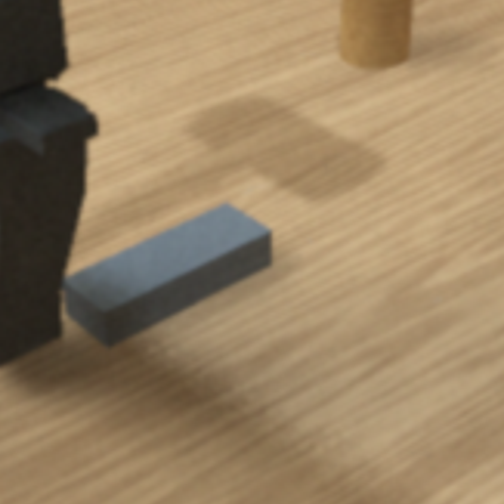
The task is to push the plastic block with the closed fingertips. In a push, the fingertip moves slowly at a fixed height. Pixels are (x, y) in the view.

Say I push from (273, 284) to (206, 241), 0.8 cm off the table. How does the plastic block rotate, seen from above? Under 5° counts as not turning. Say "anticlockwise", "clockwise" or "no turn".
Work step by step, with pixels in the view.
In the view, it goes mostly left.
The center of mass is at (170, 271).
The push's line passes above the center of mass.
Pushing left, above the center of mass, turns it counterclockwise.
Answer: anticlockwise
